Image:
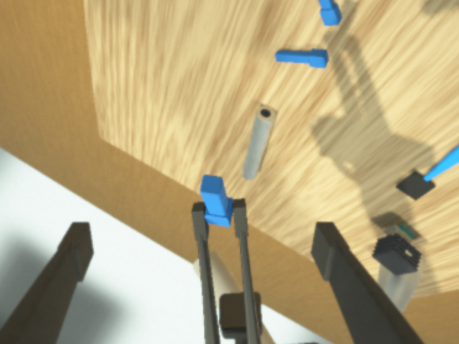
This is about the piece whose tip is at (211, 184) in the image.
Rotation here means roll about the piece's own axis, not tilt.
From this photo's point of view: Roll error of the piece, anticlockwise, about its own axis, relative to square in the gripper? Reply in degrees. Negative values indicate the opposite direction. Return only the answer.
-14

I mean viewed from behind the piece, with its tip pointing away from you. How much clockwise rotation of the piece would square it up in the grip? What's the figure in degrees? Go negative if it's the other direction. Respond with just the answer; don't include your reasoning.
14

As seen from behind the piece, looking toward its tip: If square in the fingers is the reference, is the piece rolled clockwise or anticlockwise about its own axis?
anticlockwise
